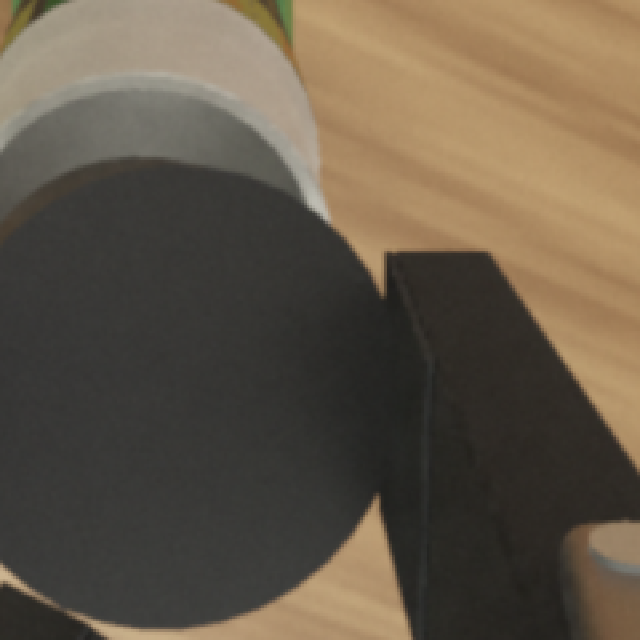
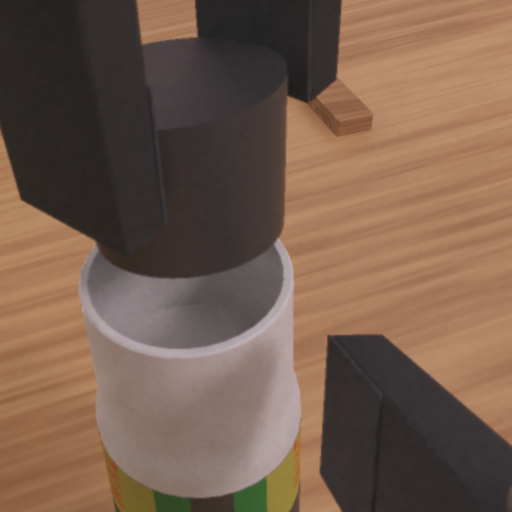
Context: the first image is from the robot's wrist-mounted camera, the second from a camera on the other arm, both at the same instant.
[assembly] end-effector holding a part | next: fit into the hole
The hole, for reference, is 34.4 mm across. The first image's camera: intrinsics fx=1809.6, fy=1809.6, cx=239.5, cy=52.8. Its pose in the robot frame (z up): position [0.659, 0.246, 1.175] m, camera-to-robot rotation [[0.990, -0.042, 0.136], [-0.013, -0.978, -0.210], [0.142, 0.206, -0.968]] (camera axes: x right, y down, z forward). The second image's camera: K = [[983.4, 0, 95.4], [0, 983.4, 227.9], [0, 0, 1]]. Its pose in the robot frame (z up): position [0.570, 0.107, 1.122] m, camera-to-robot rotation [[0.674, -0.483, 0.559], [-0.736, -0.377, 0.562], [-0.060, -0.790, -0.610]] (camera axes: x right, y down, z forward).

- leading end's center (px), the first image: (136, 330)
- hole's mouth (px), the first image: (138, 262)
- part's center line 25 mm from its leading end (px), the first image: (172, 396)
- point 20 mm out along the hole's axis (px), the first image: (135, 338)
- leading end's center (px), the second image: (188, 225)
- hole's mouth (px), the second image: (184, 274)
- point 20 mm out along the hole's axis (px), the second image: (175, 186)
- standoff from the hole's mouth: 12.6 mm
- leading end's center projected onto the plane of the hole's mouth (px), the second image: (193, 279)
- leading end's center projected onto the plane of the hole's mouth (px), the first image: (138, 283)
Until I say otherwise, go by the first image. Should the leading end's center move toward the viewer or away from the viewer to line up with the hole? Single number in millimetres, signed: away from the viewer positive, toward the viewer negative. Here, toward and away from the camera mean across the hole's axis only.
-2.1
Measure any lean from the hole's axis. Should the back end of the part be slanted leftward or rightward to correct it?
It should be slanted leftward.
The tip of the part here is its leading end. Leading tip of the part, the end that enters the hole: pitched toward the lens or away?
Away
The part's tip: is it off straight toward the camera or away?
Away, by 10°.
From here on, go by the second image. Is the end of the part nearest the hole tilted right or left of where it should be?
right
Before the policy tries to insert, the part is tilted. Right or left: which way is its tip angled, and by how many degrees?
Right, 2 degrees
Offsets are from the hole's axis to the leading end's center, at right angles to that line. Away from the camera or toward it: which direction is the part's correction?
Away from the camera.
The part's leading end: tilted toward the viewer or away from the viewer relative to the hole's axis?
toward
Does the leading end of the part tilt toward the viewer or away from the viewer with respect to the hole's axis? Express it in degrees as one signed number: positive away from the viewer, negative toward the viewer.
-12
